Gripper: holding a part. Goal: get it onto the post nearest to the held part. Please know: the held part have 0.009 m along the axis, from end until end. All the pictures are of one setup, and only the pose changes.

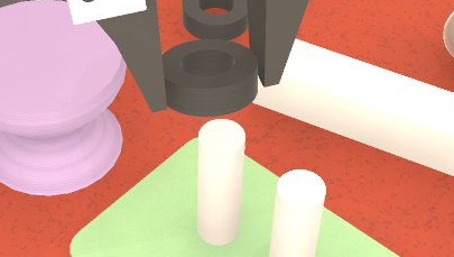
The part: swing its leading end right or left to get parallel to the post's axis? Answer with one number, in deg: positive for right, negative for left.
-3
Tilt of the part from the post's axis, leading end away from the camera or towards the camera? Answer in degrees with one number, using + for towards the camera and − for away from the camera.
14
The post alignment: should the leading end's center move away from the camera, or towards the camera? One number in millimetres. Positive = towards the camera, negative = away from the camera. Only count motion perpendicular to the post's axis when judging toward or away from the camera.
-1.3
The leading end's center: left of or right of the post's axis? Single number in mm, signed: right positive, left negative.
-4.1
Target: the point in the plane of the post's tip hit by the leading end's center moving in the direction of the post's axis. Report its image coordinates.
(207, 138)

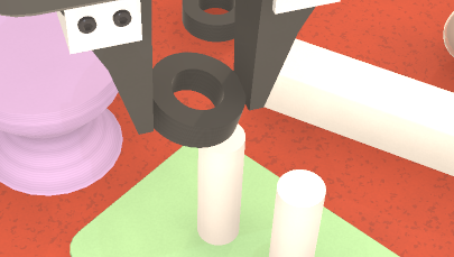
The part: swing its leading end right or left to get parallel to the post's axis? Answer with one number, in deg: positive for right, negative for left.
12
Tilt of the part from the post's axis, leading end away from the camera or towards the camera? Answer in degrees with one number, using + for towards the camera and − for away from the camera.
-3
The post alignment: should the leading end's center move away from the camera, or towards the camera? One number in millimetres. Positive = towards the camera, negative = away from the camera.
-2.9
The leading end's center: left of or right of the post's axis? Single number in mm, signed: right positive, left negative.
-9.0
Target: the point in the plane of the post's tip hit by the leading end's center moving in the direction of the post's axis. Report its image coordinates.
(190, 142)

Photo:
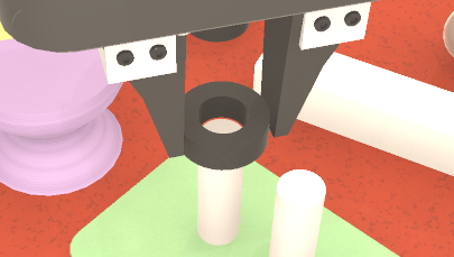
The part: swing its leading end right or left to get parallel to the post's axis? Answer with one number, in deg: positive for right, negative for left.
0
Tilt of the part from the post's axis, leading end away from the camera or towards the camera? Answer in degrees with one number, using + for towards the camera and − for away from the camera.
0
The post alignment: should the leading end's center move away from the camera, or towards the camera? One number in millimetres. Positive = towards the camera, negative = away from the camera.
0.0
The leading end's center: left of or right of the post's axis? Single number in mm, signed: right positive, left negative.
0.0
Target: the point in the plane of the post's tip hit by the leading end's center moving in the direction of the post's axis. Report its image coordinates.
(221, 136)

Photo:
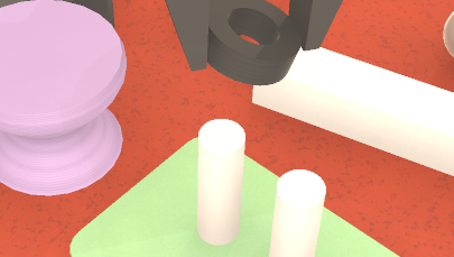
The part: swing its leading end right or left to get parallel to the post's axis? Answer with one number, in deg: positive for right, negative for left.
17
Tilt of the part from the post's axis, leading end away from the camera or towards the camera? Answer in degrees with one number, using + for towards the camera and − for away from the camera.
5
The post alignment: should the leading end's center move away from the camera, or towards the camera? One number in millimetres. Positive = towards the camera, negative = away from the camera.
3.8
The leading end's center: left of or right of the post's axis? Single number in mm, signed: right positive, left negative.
4.6
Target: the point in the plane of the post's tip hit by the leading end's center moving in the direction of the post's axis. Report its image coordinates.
(238, 127)
